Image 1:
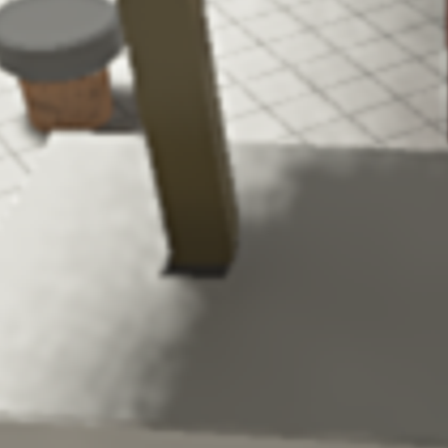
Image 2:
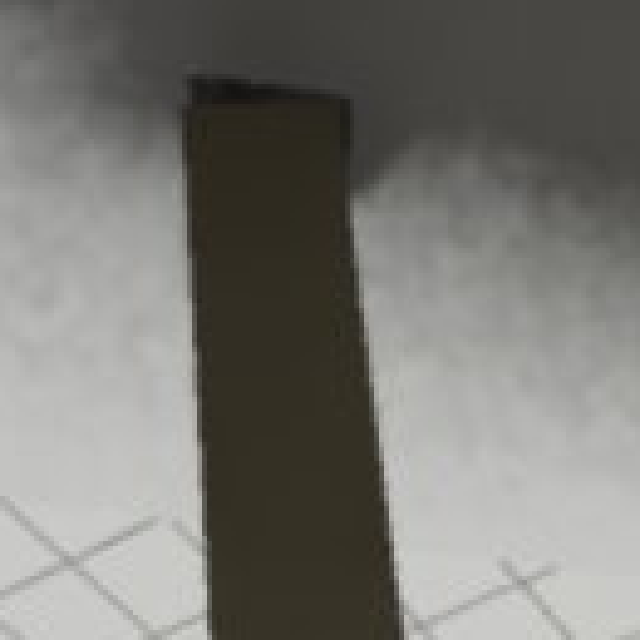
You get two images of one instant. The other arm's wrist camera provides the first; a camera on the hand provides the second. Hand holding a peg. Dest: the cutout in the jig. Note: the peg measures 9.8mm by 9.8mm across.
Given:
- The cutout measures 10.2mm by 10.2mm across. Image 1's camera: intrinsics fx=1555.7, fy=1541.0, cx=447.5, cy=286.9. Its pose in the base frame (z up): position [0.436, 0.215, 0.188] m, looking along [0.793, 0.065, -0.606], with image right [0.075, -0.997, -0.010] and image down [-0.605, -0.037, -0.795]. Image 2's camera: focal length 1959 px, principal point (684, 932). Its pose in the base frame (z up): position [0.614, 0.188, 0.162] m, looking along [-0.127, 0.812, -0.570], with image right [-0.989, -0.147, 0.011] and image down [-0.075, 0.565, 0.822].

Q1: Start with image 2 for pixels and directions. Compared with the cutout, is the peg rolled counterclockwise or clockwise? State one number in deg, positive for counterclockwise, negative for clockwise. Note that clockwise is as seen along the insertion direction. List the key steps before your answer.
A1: Across its tip, its midline runs from (197, 170) to (335, 164)
Matched to the cutout, that would run from (197, 163) to (335, 170)
So it's rolled about 6° counterclockwise
Final answer: 6
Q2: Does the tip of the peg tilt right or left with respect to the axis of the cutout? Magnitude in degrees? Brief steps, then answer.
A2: Tip at (266, 167)
30 mm back along its center line: (295, 488)
If it were straight, that would be at (208, 487)
The difference has a component of 86.2 px right
At about 18.15 px/mm, that's 86.2 / 18.15 = 4.7 mm
Its back end leans asin(4.7 / 30) = 9° that way, so its tip points left
Final answer: left, 9 degrees
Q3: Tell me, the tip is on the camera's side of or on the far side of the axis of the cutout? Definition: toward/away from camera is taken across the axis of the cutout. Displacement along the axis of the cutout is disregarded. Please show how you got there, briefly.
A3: Image 2: tip at (266, 167), cutout at (270, 158)
Image 1: tip at (206, 243), cutout at (200, 257)
Let g be the gap along the axis, d the offset away from image 2's camera, and s the offset to the right in image 2
s ≈ -0.1 mm
In image 2 it looks 0.6 mm out along the axis: 0.58 g + 0.82 d = 0.6
In image 1 it looks 1.2 mm across the axis (right is positive): -0.9 d - 0.44 s = 1.2
Solving: g = 2.9 mm, d = -1.3 mm
Final answer: camera's side
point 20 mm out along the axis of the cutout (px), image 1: (185, 149)
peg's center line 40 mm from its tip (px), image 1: (168, 37)
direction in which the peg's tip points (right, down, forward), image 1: [0.02, 0.69, 0.73]
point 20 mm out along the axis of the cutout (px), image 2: (234, 356)
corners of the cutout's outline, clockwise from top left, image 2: (190, 76), (350, 101), (344, 235), (194, 213)
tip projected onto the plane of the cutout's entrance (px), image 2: (271, 142)
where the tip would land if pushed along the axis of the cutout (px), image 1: (208, 258)
